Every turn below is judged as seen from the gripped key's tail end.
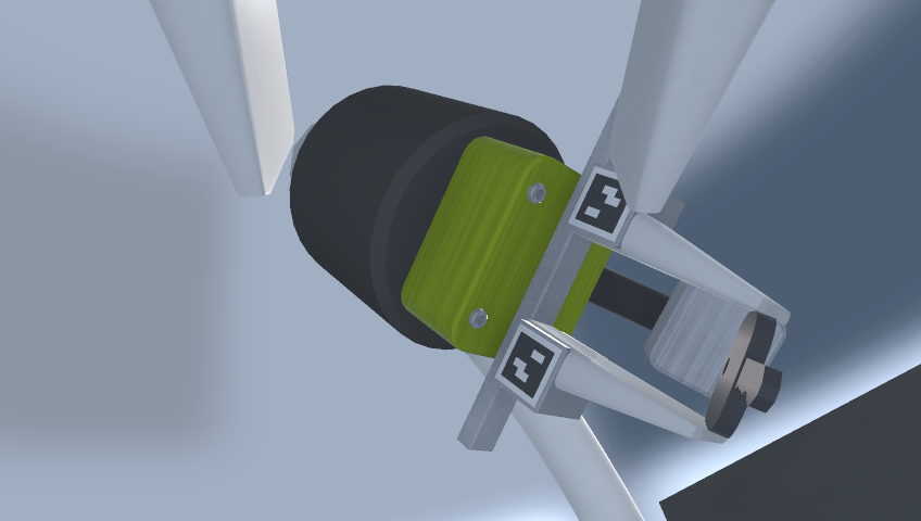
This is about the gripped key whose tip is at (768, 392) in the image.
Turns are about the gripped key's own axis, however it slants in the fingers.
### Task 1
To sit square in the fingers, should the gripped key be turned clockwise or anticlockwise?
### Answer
anticlockwise
